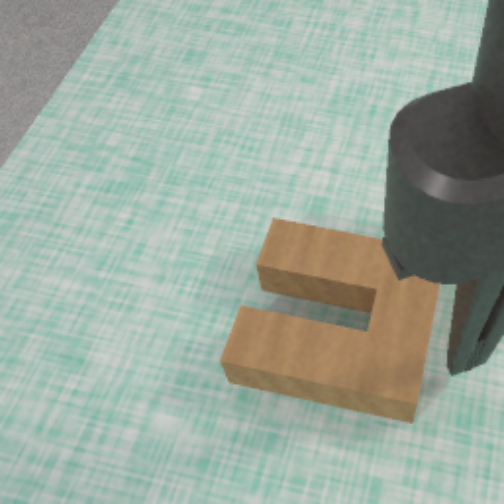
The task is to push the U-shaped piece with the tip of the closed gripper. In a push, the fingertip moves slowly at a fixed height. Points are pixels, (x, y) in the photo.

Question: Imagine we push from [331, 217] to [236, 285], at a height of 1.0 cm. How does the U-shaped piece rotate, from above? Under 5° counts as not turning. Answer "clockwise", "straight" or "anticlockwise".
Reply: anticlockwise
